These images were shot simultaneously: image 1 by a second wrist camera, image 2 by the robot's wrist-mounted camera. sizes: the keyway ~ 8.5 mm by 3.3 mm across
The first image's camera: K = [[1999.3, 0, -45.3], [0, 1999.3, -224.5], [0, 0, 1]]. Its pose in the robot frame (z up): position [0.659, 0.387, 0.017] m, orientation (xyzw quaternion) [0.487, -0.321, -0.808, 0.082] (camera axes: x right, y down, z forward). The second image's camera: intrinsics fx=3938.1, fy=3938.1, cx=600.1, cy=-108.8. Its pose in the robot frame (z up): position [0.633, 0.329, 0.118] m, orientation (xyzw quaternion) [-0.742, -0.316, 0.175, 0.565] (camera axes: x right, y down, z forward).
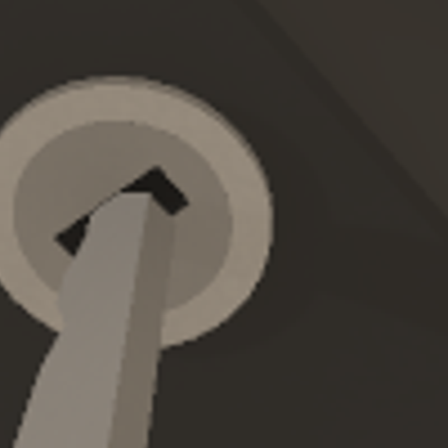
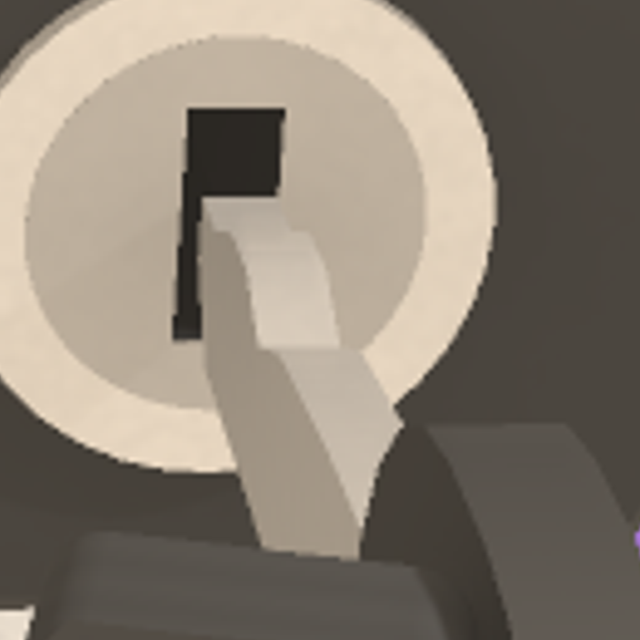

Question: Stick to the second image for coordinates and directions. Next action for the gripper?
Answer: It's lined up and straight, so push it straight in.
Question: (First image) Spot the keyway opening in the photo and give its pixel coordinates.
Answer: [121, 220]
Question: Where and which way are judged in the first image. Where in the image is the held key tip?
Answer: [118, 217]
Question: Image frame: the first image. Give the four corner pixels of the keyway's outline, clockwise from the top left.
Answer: [53, 236], [156, 164], [191, 203], [87, 274]
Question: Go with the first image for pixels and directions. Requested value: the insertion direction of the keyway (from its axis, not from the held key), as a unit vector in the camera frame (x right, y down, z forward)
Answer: [0.17, -0.29, 0.94]
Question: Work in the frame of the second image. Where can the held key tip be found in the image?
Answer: [237, 227]
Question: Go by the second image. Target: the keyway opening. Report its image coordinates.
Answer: [227, 225]
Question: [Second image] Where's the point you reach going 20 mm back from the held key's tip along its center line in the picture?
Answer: [337, 496]
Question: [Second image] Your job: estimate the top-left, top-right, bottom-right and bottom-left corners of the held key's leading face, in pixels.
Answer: [202, 195], [276, 195], [271, 258], [197, 259]
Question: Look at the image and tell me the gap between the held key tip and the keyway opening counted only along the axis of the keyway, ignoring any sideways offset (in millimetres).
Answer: 0 mm
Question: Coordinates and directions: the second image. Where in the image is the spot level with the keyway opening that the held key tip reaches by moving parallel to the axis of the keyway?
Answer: [236, 225]
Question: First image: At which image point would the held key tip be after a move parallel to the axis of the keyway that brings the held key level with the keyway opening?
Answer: [118, 216]
